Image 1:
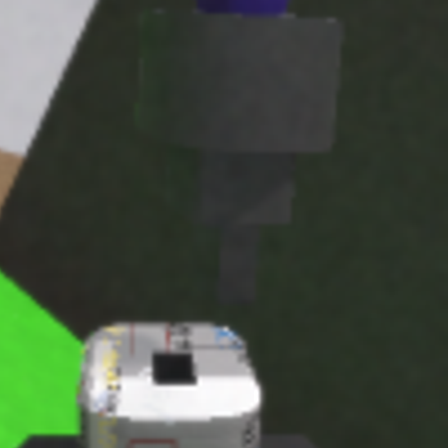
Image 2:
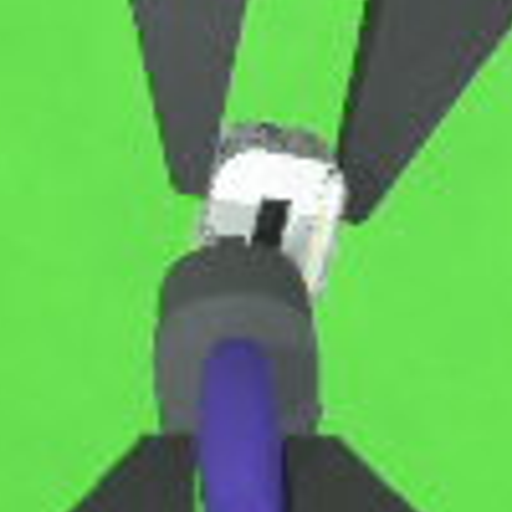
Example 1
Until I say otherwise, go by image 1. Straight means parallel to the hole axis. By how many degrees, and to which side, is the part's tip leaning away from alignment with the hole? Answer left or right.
3 degrees, left
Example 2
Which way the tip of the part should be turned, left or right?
It should be turned to the right.
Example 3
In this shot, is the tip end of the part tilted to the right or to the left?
It's tilted to the left.
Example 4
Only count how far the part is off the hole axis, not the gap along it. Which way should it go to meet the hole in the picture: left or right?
Left
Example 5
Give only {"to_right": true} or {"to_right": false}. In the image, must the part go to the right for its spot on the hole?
{"to_right": false}
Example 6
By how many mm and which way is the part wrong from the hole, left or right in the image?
5.7 mm right
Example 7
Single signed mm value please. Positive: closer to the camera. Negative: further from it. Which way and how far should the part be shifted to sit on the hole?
3.9
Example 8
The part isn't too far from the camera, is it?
Yes, it is.
